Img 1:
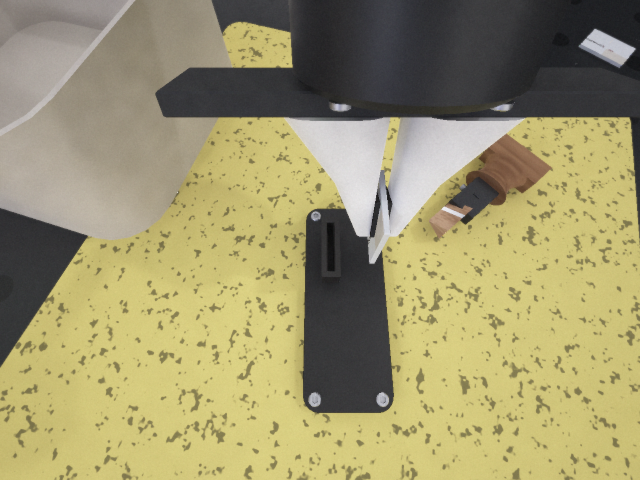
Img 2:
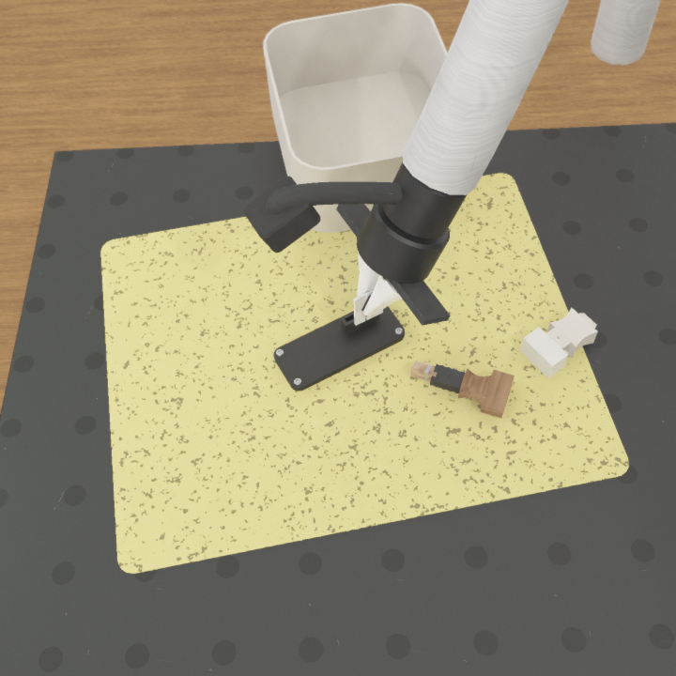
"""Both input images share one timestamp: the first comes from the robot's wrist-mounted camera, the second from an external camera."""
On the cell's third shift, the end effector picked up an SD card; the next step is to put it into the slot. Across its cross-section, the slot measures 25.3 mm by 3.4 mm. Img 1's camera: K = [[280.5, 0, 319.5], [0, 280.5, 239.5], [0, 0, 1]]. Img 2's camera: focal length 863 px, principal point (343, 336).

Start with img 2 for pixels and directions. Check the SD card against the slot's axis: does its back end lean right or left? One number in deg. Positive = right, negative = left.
0
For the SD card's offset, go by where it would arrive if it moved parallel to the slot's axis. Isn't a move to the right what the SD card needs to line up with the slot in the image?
No
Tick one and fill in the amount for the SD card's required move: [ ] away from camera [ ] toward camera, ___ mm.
Away from camera, 15 mm
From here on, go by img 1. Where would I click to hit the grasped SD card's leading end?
(369, 236)
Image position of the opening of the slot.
(330, 245)
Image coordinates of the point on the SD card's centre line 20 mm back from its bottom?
(377, 216)
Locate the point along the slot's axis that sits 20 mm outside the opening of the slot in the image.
(332, 230)
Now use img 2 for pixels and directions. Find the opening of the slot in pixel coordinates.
(359, 313)
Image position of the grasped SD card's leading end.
(368, 318)
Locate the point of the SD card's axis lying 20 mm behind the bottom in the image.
(368, 302)
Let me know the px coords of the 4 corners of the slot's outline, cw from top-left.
(344, 318), (372, 304), (374, 307), (346, 321)
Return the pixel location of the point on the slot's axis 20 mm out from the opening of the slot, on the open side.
(359, 298)
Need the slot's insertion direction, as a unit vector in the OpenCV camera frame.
[0.04, 0.54, 0.84]
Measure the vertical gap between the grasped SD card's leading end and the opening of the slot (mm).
15
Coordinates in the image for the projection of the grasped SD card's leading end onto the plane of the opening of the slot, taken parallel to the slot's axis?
(369, 329)
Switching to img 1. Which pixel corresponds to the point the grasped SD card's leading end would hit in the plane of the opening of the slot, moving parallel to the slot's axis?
(364, 248)
